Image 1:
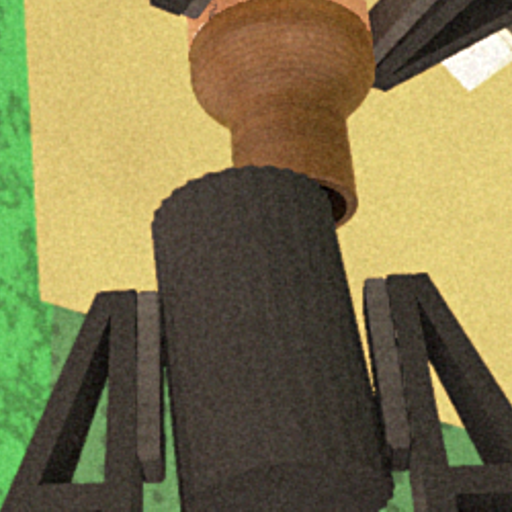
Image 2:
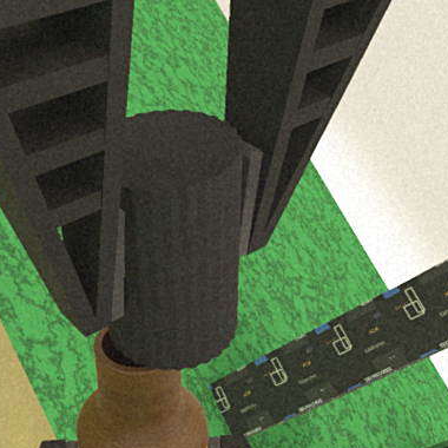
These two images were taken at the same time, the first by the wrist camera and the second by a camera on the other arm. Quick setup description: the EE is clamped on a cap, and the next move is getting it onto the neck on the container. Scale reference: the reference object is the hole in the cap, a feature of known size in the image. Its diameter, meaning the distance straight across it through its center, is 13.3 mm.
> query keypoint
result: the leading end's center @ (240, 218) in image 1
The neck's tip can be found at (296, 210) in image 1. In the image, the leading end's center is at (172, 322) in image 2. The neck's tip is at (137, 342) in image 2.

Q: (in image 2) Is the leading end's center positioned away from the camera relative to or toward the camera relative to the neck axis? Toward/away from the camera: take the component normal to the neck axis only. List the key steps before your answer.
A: Image 2: leading end at (172, 322), neck at (137, 342)
Image 1: leading end at (240, 218), neck at (296, 210)
Let g be the gap along the axis, d the offset away from image 2's camera, and s the offset to the right in image 2
s ≈ 5.0 mm
In image 2 it looks 2.6 mm out along the axis: 0.75 g + 0.66 d - 0.02 s = 2.6
In image 1 it looks -5.8 mm across the axis (right is positive): -0.65 d - 0.76 s = -5.8
Solving: g = 0.9 mm, d = 3.1 mm
Answer: away
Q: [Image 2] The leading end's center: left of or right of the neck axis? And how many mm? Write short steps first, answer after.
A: Leading end at (172, 322), neck at (137, 342)
Gap along the axis ≈ 1.0 mm
Pushed straight on, it lands at (172, 328)
Its miss has a component of 35.0 px right
Scale that way ≈ 6.95 px/mm
Offset = 35.0 / 6.95 = 5.0 mm
Answer: right, 5.0 mm
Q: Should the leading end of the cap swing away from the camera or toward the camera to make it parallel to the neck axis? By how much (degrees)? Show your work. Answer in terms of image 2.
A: If it were straight, the cap would be seen about 50° from end-on
It's seen about 45° from end-on
Its rear end leans 50 - 45 = 5° toward the camera, so its leading end points away from the camera
Answer: toward, 5°
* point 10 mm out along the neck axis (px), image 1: (306, 299)
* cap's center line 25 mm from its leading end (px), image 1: (280, 458)
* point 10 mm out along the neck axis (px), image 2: (134, 286)
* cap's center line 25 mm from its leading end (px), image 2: (163, 176)
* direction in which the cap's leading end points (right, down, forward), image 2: [0.13, 0.75, 0.65]
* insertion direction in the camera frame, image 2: [0.09, 0.80, 0.59]
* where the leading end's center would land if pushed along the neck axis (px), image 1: (239, 210)
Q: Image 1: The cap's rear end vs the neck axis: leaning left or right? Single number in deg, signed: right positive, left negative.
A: 5
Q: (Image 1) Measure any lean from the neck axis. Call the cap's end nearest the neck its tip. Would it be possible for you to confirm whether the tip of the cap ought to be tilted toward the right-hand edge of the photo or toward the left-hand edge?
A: It ought to be tilted toward the right-hand edge.
